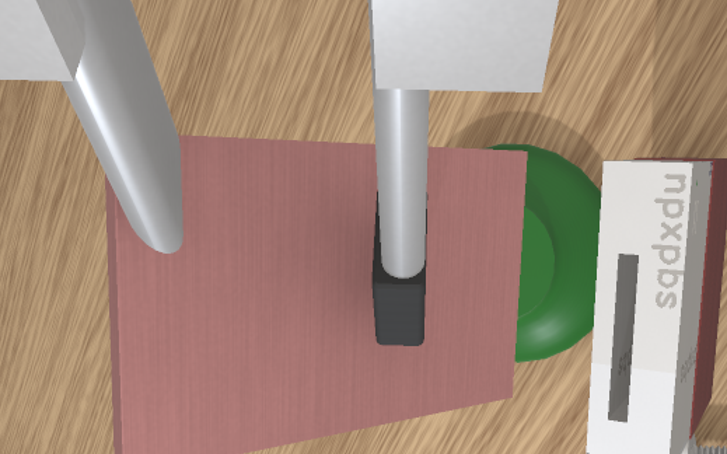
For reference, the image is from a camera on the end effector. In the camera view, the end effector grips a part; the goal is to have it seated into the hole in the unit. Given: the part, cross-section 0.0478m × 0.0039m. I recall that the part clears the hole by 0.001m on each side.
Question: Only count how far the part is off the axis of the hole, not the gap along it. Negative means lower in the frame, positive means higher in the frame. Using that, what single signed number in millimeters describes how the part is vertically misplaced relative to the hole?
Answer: +29.6 mm
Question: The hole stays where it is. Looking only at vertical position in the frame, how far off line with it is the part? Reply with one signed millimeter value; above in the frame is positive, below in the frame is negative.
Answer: +29.6 mm
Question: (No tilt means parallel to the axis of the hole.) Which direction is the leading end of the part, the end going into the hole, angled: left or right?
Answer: right
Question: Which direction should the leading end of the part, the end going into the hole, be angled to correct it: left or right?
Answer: left
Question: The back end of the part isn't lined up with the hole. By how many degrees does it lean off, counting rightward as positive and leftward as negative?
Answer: -25.6°
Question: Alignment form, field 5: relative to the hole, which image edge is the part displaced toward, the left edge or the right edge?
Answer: Left edge
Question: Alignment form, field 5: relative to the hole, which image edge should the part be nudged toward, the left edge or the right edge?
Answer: Right edge
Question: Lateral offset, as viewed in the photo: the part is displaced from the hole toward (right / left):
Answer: Left
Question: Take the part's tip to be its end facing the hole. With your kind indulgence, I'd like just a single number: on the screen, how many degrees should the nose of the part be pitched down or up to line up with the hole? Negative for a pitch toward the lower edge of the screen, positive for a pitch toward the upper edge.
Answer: +1.8°
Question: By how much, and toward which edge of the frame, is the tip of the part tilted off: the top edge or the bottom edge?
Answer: 1.8° toward the bottom edge
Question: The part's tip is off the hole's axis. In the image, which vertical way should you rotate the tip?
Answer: Up
